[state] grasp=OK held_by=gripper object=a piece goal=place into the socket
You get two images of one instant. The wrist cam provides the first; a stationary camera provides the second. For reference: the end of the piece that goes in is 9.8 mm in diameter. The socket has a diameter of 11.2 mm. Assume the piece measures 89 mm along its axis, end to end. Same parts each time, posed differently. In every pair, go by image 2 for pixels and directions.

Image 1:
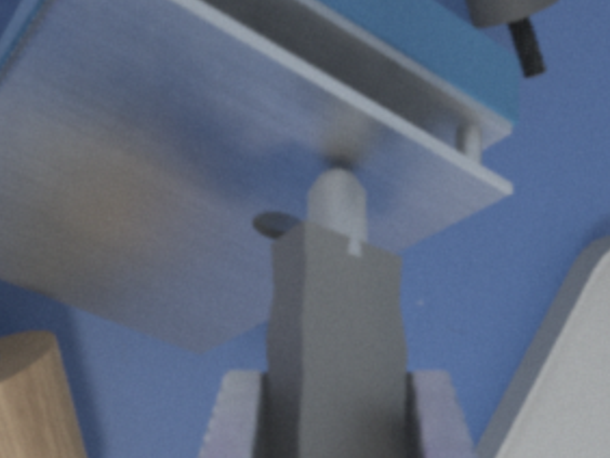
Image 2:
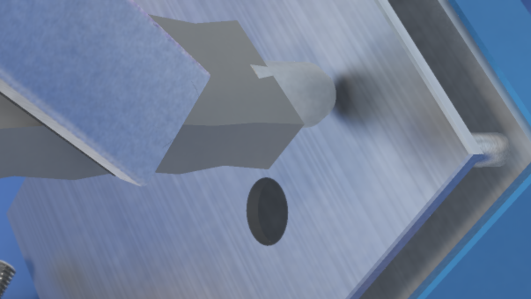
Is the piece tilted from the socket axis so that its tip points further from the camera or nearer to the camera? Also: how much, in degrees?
Further, 7°
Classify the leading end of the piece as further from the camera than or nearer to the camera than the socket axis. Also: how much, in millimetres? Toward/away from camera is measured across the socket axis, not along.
Nearer, 16 mm
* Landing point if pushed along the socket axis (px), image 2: (330, 95)

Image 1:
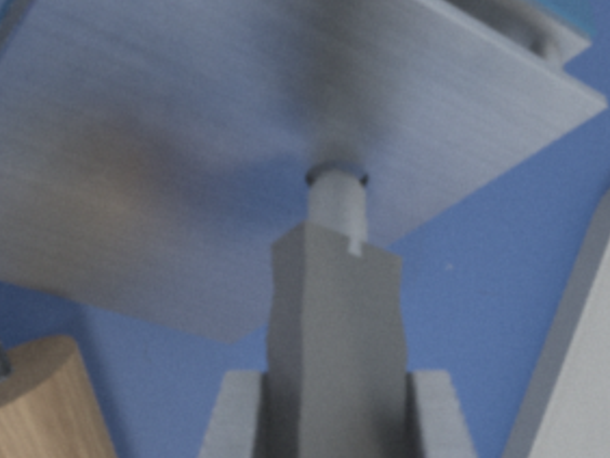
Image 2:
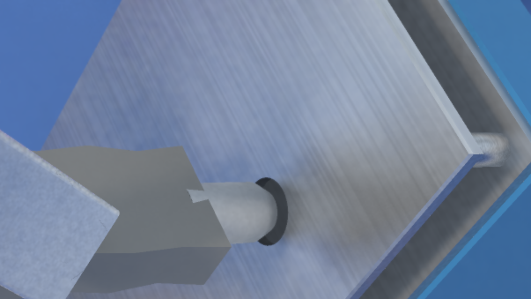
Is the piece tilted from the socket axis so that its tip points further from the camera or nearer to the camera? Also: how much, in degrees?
0°
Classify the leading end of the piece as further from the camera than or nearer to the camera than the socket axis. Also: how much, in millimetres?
0 mm
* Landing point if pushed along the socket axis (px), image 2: (266, 211)

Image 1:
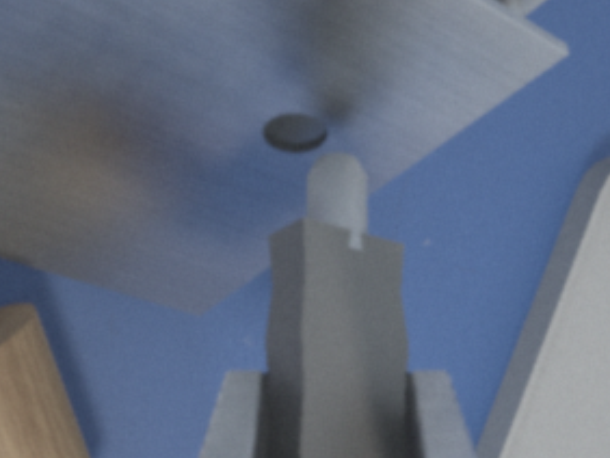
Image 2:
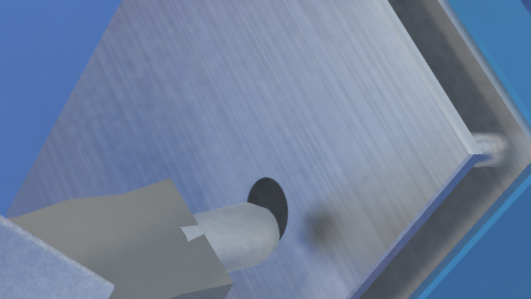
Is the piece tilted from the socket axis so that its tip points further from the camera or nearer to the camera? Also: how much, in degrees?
Nearer, 3°
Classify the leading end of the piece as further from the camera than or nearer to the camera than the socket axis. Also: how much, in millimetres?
Nearer, 7 mm
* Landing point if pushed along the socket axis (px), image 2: (292, 228)
